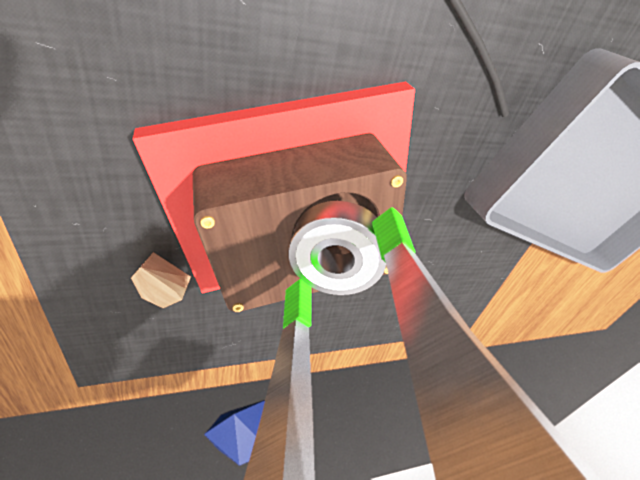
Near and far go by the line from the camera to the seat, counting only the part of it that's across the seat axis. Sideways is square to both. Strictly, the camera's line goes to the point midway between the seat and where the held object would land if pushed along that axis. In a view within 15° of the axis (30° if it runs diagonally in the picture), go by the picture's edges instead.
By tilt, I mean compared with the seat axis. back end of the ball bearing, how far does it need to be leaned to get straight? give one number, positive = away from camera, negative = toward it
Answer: +14°
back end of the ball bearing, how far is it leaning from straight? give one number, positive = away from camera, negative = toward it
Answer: -14°
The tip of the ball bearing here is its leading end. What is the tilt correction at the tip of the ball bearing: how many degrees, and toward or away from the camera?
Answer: 14° toward the camera
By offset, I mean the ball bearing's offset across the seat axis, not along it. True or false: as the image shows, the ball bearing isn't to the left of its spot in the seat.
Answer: False
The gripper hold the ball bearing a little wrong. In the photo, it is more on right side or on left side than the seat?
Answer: Left side
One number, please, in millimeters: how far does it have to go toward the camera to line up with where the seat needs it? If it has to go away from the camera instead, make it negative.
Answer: -2.4 mm
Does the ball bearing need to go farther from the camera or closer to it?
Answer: Farther from the camera, by 2.4 mm.
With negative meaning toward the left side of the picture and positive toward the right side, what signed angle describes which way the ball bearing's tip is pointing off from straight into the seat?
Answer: +19°
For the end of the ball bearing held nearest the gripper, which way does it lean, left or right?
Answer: left
